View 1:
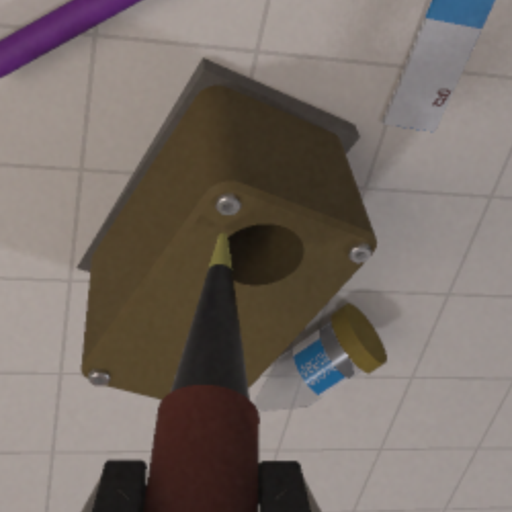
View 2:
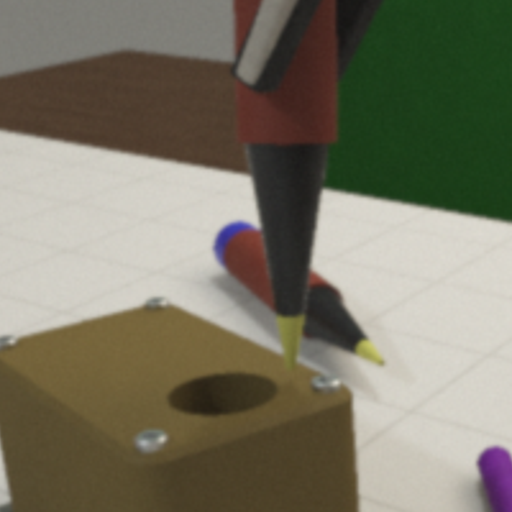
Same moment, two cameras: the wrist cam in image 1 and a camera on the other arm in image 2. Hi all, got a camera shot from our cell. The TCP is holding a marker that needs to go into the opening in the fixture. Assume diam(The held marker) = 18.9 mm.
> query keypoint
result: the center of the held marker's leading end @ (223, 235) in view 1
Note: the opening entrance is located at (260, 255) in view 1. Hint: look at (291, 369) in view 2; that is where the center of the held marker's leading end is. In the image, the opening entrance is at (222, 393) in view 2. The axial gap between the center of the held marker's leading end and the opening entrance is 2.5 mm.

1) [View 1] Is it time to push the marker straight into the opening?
Not yet. Tilt the marker's rear end 8° right, pivoting on its leading end. Move the marker 8.4 mm right and 11.6 mm farther from the camera. Then slide it straight in.
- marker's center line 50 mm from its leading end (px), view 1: (206, 443)
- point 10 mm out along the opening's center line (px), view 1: (266, 287)
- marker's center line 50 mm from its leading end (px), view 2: (286, 112)
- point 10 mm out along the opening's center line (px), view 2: (217, 346)
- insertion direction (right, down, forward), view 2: [0.06, 0.92, 0.40]
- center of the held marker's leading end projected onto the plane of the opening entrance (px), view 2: (292, 380)
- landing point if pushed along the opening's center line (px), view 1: (222, 227)
